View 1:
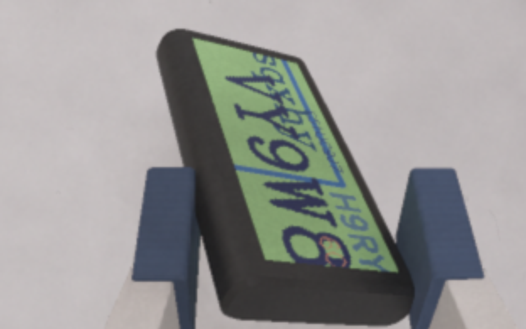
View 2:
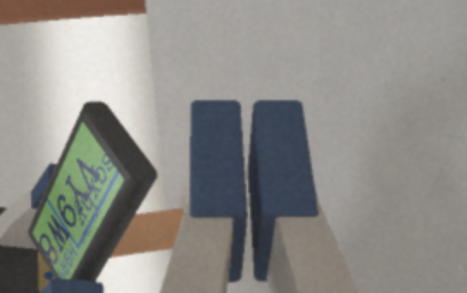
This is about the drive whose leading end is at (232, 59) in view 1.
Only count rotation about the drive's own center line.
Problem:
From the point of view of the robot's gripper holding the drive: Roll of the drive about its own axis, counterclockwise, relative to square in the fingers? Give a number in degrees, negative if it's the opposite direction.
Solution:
-25

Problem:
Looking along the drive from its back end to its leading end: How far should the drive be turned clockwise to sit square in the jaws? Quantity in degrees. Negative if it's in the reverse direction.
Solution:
-25
